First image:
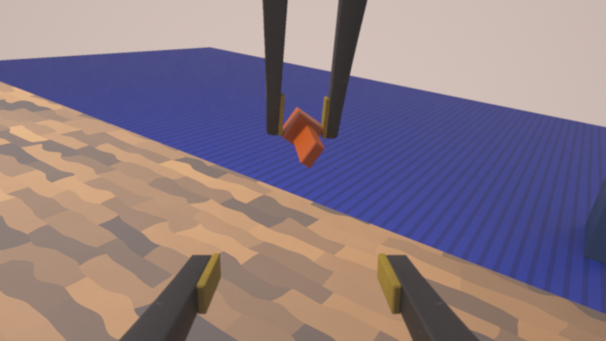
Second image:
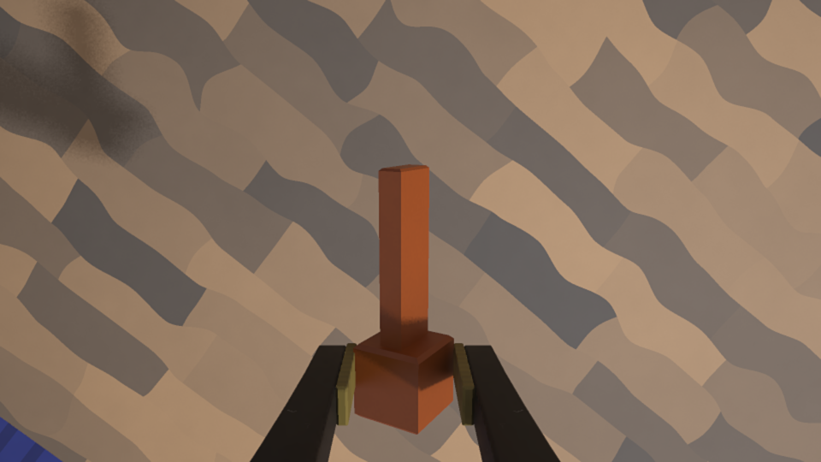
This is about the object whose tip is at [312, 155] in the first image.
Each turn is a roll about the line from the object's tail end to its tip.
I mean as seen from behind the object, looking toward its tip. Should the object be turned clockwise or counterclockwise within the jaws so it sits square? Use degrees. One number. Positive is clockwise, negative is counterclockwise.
31

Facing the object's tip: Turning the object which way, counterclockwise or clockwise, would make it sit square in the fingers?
counterclockwise

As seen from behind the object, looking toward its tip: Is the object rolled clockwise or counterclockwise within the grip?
counterclockwise

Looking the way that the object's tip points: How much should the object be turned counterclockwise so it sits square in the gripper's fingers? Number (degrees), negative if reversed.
-31
